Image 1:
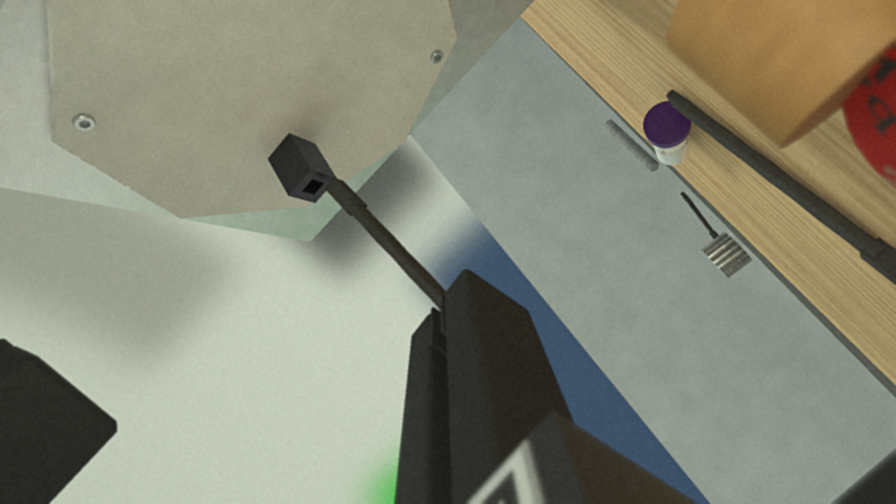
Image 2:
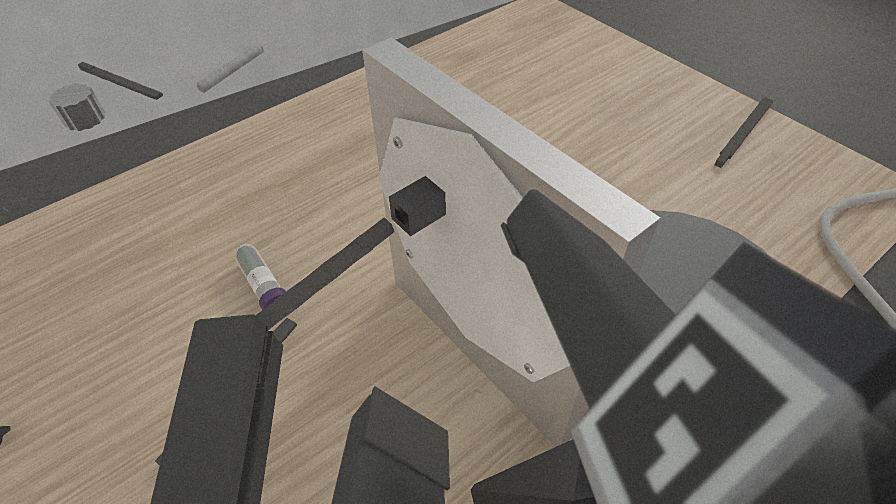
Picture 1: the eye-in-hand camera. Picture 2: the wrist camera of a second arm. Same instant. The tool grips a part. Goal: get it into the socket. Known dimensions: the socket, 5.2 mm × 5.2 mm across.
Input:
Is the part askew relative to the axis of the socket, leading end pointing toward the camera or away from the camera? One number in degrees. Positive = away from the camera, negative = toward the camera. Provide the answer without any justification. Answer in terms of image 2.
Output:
-8
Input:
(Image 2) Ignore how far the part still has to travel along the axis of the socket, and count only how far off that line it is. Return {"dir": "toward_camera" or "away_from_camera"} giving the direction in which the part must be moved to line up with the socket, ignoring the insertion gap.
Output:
{"dir": "toward_camera"}
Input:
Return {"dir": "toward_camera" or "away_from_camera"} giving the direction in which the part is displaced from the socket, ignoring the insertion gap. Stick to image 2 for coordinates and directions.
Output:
{"dir": "away_from_camera"}
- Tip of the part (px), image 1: (334, 184)
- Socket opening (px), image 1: (313, 187)
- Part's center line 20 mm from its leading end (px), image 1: (371, 224)
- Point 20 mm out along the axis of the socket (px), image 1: (342, 236)
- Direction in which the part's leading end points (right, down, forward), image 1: [-0.64, -0.63, 0.45]
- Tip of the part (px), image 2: (389, 224)
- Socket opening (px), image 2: (399, 216)
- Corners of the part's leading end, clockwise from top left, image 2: (384, 217), (391, 224), (394, 231), (387, 224)
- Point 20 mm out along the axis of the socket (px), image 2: (350, 245)
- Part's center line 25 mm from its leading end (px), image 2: (332, 268)
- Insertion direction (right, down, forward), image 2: [0.77, -0.50, 0.40]
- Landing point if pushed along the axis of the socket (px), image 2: (395, 221)
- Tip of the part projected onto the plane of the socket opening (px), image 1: (330, 178)
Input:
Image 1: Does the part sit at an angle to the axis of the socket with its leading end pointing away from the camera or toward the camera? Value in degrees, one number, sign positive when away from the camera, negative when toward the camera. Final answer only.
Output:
5
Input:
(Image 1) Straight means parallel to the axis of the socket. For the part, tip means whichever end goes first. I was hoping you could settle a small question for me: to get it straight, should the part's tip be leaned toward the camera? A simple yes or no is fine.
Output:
Yes
